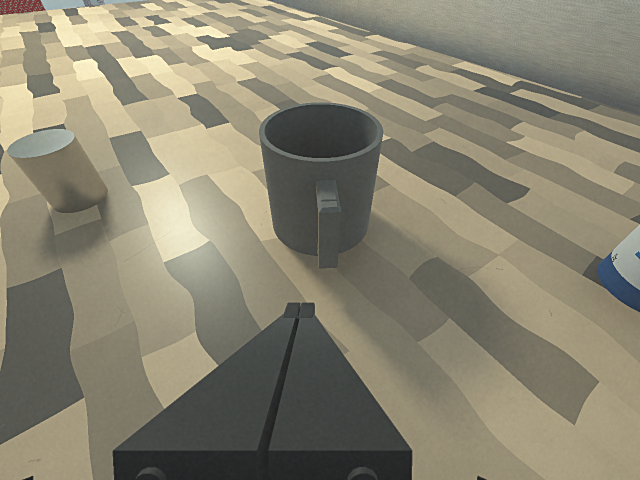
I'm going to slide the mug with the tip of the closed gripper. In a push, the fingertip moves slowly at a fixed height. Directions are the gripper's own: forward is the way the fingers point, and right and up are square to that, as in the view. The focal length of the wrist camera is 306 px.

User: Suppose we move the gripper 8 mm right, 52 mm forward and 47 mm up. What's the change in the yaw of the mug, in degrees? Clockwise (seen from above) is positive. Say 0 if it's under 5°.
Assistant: 0

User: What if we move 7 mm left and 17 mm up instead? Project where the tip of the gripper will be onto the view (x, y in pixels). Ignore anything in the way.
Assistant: [288, 282]

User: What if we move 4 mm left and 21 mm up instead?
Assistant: [292, 275]

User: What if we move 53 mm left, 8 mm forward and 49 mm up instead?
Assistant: [206, 222]

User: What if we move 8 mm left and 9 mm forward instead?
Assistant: [288, 308]

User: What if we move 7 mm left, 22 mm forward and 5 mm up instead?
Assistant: [292, 293]
